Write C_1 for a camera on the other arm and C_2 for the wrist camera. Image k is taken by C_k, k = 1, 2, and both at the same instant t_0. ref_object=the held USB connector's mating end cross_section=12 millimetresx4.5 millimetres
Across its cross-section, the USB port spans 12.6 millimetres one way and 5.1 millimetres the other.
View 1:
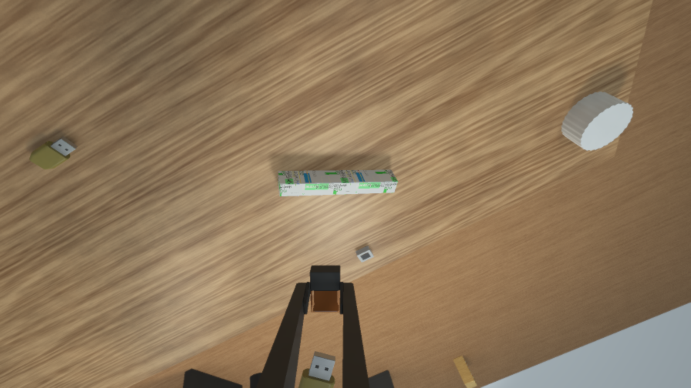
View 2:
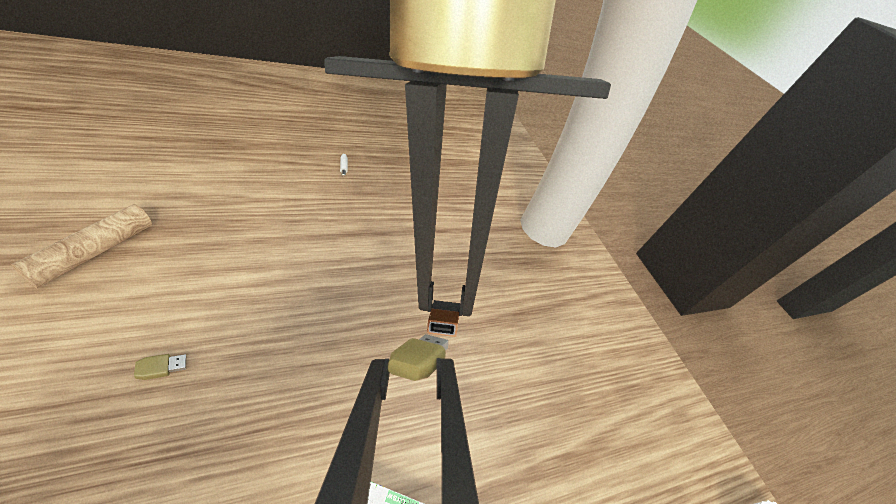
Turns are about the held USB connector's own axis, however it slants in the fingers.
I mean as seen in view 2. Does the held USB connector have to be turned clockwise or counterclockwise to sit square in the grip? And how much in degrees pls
7 degrees counterclockwise
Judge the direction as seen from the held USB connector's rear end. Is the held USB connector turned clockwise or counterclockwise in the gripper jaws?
clockwise
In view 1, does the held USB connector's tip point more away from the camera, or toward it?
toward
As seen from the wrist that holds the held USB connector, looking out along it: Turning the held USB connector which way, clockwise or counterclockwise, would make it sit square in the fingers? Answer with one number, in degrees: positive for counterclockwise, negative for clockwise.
7
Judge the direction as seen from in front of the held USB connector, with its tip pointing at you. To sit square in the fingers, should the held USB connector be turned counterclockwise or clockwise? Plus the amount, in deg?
7 degrees clockwise
